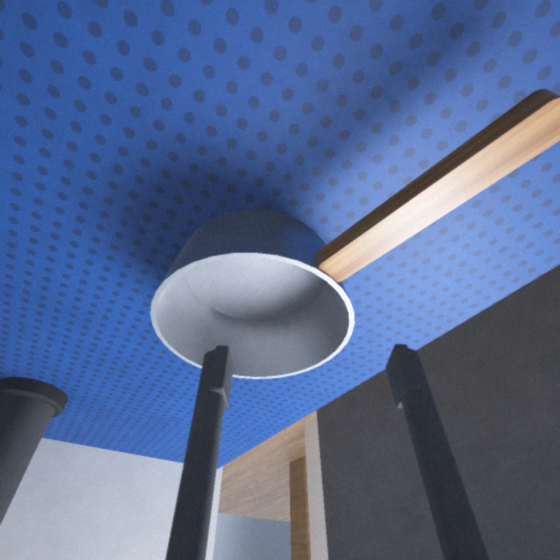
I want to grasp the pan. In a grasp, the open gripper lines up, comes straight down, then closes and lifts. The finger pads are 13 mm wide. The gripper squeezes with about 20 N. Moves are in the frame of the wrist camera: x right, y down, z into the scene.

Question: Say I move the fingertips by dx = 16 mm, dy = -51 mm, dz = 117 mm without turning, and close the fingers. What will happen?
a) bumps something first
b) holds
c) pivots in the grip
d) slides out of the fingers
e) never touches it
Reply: c

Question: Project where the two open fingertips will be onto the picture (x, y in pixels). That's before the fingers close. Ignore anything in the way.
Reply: (276, 250) and (358, 249)

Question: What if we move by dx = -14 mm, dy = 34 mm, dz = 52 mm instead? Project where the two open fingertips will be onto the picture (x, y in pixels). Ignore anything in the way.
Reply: (219, 396) and (330, 395)

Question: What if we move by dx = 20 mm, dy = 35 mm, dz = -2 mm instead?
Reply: (284, 450) and (444, 449)

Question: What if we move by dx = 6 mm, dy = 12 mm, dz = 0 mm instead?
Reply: (246, 389) and (404, 388)

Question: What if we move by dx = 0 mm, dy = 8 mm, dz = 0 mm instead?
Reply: (231, 377) and (389, 376)

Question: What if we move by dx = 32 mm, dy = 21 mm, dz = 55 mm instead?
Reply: (304, 372) and (414, 371)

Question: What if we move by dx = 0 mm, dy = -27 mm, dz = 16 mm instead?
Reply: (236, 284) and (376, 283)

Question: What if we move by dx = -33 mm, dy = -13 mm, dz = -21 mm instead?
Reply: (118, 329) and (306, 328)
